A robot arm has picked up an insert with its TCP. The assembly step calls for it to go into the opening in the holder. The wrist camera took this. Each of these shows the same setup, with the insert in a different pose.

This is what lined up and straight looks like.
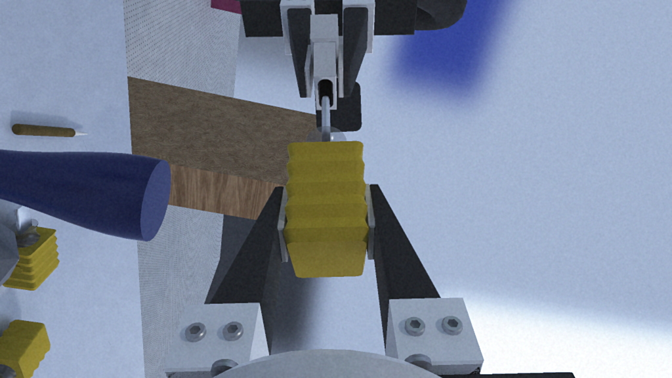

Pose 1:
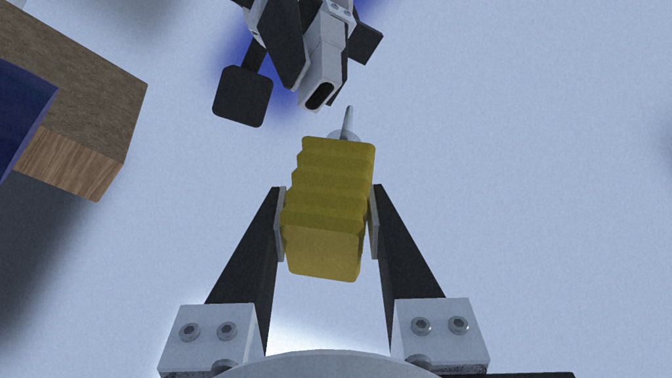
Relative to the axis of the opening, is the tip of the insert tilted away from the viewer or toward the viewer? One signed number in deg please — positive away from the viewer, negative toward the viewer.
8
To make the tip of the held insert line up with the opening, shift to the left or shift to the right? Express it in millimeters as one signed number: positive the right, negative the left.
-12.9
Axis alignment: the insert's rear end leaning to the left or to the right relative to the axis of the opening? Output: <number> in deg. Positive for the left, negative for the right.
11
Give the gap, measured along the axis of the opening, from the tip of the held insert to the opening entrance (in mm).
1.5

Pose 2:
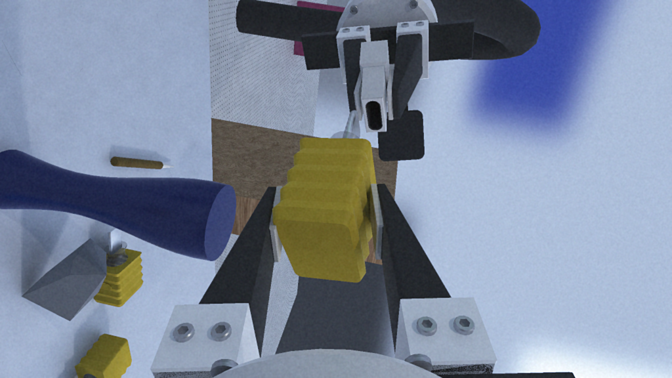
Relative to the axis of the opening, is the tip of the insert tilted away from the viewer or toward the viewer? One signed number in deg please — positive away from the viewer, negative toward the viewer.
6
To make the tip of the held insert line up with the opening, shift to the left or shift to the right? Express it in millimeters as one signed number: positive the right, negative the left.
7.8
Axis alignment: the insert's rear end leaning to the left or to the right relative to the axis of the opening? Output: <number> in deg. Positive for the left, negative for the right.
7
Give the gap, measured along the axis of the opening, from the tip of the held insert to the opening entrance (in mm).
2.5
